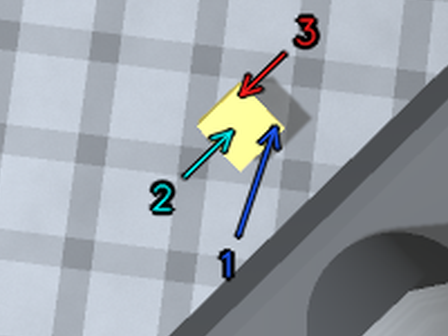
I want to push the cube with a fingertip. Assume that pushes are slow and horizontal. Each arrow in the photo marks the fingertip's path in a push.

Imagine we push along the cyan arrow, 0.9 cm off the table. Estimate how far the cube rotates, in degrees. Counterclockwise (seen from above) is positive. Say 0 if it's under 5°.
0
